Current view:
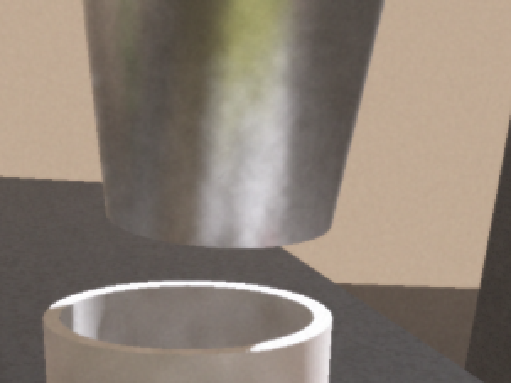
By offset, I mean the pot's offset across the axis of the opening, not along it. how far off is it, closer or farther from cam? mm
farther, 3.5 mm
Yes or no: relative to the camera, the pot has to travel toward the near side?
Yes
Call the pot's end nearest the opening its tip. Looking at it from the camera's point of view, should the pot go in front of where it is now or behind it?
front
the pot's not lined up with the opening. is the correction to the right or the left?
to the left
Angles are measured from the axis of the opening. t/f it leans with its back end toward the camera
true
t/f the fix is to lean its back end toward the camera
false
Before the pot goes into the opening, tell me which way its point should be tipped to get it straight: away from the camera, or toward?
Toward
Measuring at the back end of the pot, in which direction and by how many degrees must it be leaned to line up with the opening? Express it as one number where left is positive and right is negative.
+3°
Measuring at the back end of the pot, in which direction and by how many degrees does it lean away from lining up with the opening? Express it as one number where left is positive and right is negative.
-3°
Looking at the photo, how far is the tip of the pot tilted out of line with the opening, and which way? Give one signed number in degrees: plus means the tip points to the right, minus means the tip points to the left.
-3°
